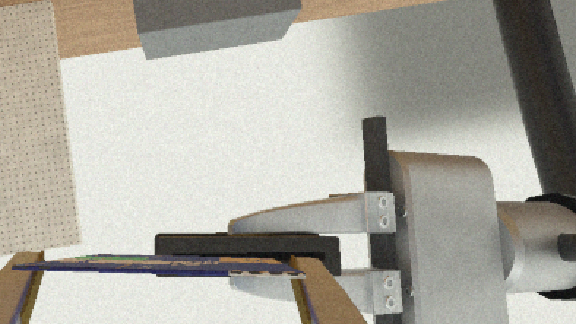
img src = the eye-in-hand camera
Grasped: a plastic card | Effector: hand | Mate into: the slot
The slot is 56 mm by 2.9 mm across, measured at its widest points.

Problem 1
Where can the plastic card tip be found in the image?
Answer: (184, 257)
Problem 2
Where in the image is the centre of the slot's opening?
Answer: (248, 256)
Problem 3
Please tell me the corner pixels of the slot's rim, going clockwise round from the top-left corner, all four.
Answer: (171, 253), (325, 252), (325, 260), (171, 261)
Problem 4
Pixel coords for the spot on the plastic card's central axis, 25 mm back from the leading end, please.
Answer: (179, 260)
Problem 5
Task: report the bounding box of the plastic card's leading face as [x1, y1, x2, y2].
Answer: [104, 254, 266, 261]
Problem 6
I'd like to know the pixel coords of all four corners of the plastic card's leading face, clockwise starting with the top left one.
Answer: (104, 254), (266, 258), (266, 261), (104, 257)
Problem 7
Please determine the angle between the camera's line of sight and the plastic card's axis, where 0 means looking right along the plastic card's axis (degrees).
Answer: 4 degrees
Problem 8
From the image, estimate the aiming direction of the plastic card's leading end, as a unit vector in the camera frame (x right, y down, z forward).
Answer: [0.08, 0.22, 0.97]
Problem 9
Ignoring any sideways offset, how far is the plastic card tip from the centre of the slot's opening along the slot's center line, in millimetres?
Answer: Can't tell exactly from nearly end-on: roughly 10 to 35 mm. A look from the side would help.
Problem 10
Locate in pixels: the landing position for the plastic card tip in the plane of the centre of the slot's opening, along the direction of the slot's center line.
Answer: (182, 253)
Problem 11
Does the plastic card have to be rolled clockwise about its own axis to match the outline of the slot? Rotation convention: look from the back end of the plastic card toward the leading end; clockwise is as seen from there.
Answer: No
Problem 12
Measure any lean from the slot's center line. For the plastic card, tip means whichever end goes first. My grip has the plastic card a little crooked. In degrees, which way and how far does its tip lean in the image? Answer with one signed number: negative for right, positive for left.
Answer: -5°
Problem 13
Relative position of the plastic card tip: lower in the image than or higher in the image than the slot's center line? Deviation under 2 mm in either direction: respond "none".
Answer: none
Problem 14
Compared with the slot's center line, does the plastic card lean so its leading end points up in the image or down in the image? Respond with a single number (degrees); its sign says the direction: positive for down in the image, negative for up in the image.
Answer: +1
